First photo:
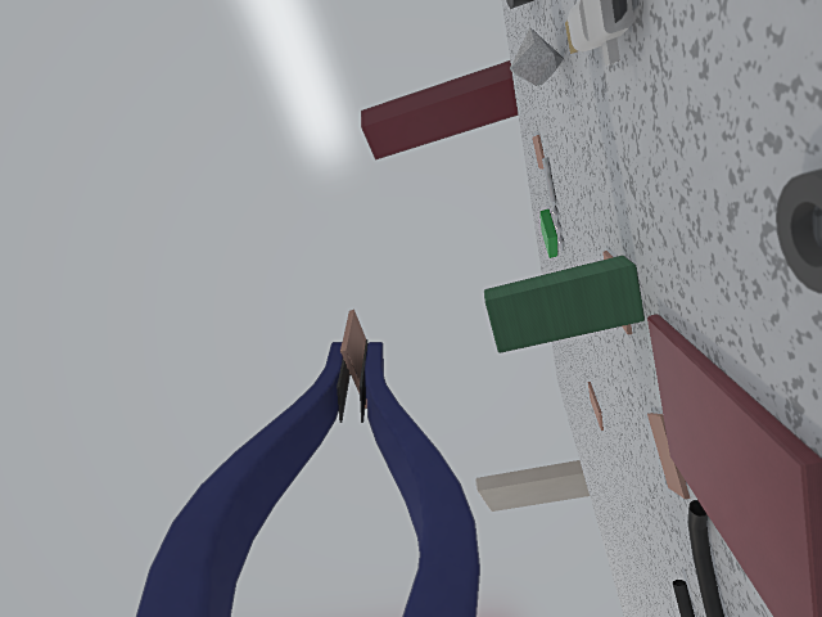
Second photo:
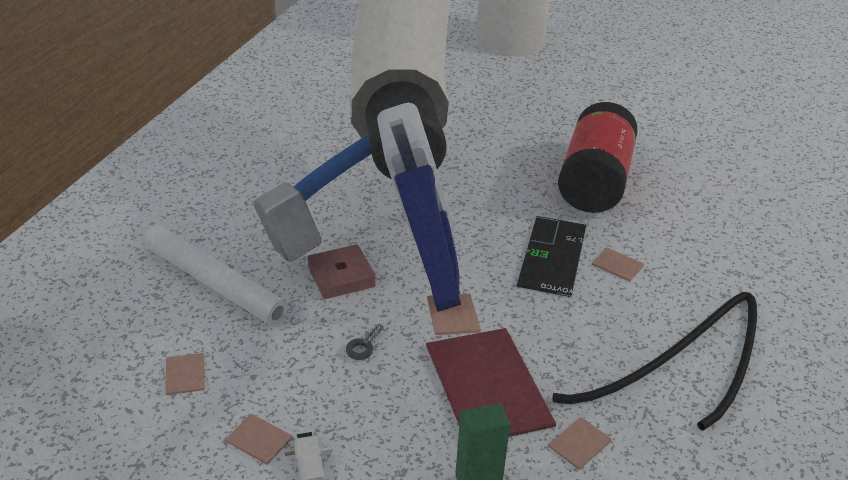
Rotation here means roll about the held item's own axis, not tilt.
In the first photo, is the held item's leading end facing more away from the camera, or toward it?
away

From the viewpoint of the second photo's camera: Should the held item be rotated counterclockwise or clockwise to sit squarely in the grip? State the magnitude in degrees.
counterclockwise, 17.8°
